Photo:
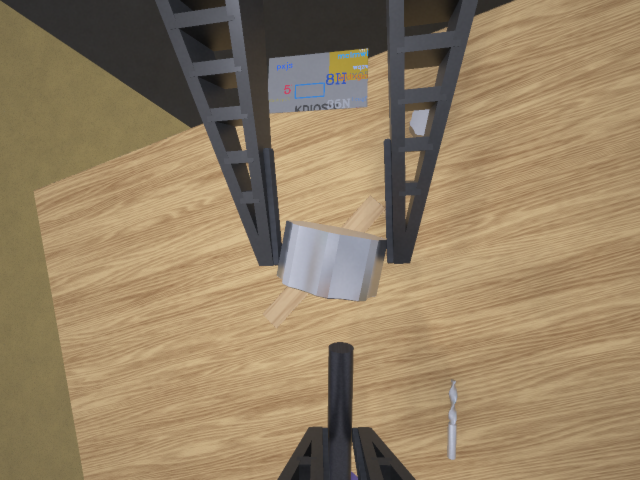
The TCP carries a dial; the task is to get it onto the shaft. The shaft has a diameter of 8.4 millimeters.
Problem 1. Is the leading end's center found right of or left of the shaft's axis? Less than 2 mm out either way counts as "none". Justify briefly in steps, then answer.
Leading end at (326, 285), shaft at (341, 347)
Gap along the axis ≈ 23.0 mm
Pushed straight on, it lands at (325, 356)
Its miss has a component of 15.5 px left
Scale that way ≈ 3.12 px/mm
Offset = 15.5 / 3.12 = 5.0 mm
Answer: Left
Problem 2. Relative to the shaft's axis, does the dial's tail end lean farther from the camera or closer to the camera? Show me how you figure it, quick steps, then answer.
If it were straight, the dial would be seen about 74° from end-on
It's seen about 77° from end-on
Its tail end leans 77 - 74 = 3° farther from the camera, so its leading end points closer to the camera
Answer: Farther
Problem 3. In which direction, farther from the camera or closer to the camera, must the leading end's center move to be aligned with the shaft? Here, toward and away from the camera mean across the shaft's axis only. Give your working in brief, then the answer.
Leading end at (326, 285), shaft at (341, 347)
Gap along the axis ≈ 23.0 mm
Pushed straight on, it lands at (325, 356)
Its miss has a component of 9.9 px closer to the camera
Scale that way ≈ 1.42 px/mm
Offset = 9.9 / 1.42 = 7.0 mm
Answer: Farther
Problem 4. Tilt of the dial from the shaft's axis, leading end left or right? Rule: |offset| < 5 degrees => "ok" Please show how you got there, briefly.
Leading end at (326, 285)
10 mm back along its center line: (332, 253)
If it were straight, that would be at (326, 252)
The difference has a component of 5.9 px right
At about 3.34 px/mm, that's 5.9 / 3.34 = 1.8 mm
Its tail end leans asin(1.8 / 10) = 10° that way, so its leading end points left
Answer: Left
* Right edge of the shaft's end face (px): (353, 347)
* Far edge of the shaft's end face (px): (340, 342)
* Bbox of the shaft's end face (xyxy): [328, 342, 353, 353]
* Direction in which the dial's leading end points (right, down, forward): [-0.19, 0.98, 0.10]
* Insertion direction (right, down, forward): [-0.01, 0.99, 0.14]
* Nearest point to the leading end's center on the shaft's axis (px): (342, 279)
